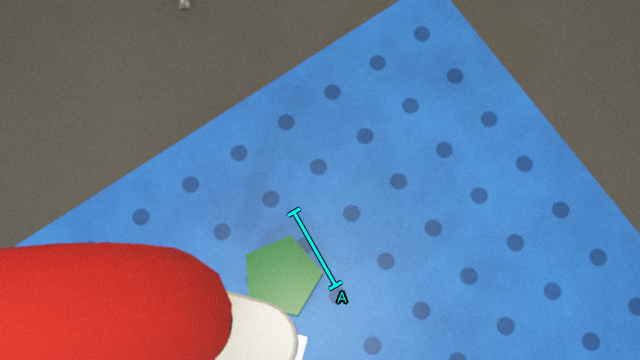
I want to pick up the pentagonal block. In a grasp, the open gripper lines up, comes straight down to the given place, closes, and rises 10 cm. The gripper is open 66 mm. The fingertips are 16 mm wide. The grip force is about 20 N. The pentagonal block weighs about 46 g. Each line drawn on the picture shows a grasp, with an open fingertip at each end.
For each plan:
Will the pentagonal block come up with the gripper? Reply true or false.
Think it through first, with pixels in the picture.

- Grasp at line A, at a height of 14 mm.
Open fingertips: (293, 212) and (335, 285)
Way in: clear.
The fingers overlap it by 7 mm from their tips.
They only catch its edge, so the first finger pushes it aside.
Answer: false
